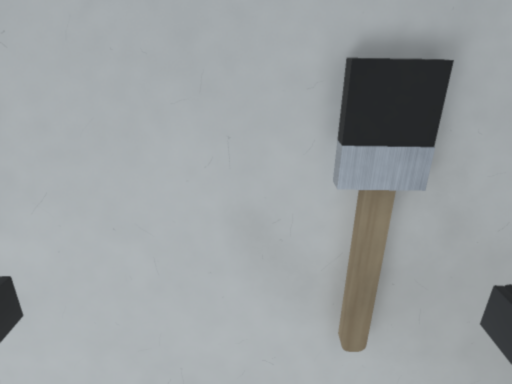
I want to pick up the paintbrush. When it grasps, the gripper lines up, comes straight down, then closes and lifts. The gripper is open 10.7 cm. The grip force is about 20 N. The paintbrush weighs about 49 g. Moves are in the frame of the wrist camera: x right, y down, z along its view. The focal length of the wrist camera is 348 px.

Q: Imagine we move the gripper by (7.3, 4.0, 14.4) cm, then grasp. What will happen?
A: The fingers miss it, and close on air.

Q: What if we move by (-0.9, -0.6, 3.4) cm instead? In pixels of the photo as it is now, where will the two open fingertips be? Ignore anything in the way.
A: (63, 247) and (389, 253)

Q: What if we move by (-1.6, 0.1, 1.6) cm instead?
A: (1, 283) and (387, 290)

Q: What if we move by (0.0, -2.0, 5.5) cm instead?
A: (115, 200) and (391, 205)

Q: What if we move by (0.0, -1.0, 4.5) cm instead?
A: (104, 229) and (402, 234)
